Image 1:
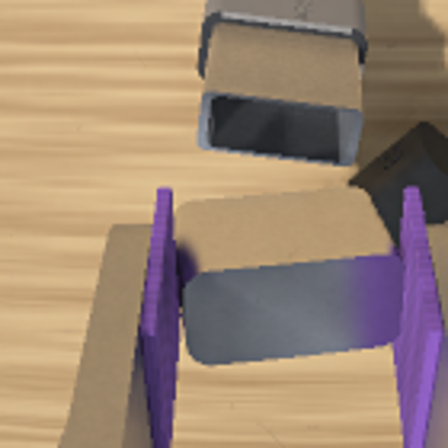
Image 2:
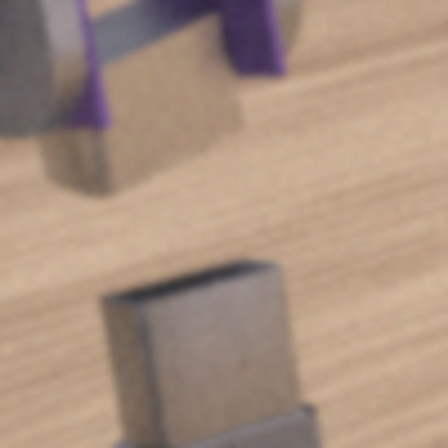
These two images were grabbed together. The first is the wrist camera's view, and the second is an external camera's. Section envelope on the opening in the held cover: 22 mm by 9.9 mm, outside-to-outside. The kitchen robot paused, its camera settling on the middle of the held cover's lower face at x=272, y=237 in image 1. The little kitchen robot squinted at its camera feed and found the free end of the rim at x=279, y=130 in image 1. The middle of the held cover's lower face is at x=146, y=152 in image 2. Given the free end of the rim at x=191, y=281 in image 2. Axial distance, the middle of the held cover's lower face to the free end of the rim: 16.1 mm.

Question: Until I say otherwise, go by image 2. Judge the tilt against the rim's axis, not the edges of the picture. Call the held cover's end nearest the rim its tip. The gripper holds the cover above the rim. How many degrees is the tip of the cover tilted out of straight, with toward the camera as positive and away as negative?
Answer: -14°

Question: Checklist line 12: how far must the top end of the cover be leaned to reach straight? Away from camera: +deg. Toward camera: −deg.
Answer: 14°

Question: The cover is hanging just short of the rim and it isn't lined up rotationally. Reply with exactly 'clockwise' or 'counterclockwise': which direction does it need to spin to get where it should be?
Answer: clockwise

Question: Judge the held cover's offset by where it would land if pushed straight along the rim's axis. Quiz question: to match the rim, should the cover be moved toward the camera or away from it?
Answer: Toward it

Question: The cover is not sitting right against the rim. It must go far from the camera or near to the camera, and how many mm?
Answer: Near to the camera, by 4.3 mm.

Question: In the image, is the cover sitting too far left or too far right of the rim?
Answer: Left

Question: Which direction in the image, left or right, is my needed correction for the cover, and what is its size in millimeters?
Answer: Right, 2.8 mm

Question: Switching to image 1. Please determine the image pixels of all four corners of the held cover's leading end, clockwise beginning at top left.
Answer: x=169, y=200, x=371, y=183, x=368, y=270, x=174, y=289

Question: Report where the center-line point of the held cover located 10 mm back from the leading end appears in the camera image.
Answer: x=286, y=280

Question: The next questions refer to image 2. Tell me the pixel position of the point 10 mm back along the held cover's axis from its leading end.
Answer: x=131, y=79

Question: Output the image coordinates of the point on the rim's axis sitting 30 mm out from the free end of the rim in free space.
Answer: x=153, y=45

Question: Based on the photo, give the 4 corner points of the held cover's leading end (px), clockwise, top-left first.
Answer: x=34, y=181, x=186, y=103, x=256, y=124, x=105, y=203

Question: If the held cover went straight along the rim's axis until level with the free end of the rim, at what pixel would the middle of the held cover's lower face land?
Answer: x=167, y=277

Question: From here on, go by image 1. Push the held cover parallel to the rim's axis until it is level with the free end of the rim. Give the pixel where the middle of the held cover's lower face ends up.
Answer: x=275, y=161
